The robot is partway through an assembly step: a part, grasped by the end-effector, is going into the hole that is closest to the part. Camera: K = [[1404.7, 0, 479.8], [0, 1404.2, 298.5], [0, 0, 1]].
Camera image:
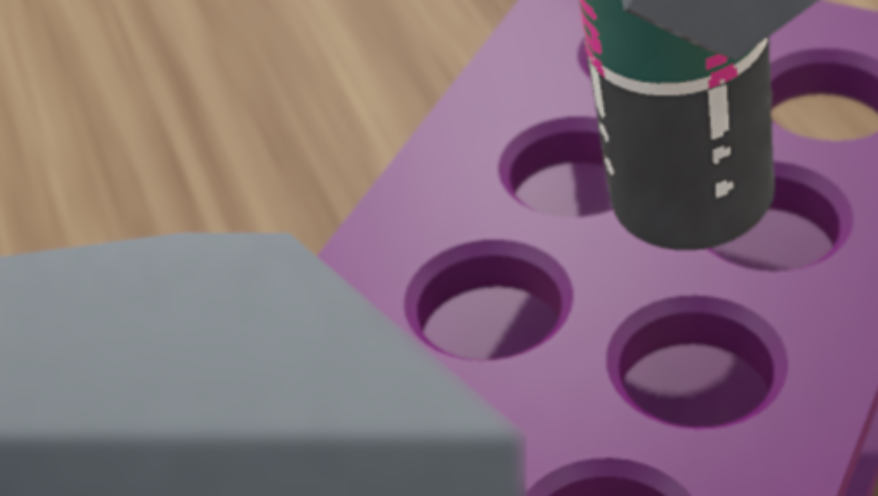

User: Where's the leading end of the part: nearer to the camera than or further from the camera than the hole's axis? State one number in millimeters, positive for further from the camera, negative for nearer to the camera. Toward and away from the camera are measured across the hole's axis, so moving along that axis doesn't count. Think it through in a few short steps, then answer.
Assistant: Leading end at (691, 193), hole at (696, 359)
Gap along the axis ≈ 25.0 mm
Pushed straight in, it lands at (683, 378)
Its miss has a component of 20.2 px nearer to the camera
Scale that way ≈ 7.38 px/mm
Offset = 20.2 / 7.38 = 2.7 mm
Answer: -2.7

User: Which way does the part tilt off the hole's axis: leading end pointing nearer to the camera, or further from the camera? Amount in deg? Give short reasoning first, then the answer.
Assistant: Leading end at (691, 193)
10 mm back along its center line: (683, 110)
If it were straight, that would be at (695, 103)
The difference has a component of 6.5 px nearer to the camera
At about 7.48 px/mm, that's 6.5 / 7.48 = 0.9 mm
Its upper end leans asin(0.9 / 10) = 5° that way, so its leading end points further from the camera
Answer: 5° further

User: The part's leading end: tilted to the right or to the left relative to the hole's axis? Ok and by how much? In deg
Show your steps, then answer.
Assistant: Leading end at (691, 193)
10 mm back along its center line: (683, 110)
If it were straight, that would be at (695, 103)
The difference has a component of 11.4 px to the left
At about 12.15 px/mm, that's 11.4 / 12.15 = 0.9 mm
Its upper end leans asin(0.9 / 10) = 5° that way, so its leading end points to the right
Answer: 5° right
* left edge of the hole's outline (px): (618, 355)
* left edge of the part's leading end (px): (611, 195)
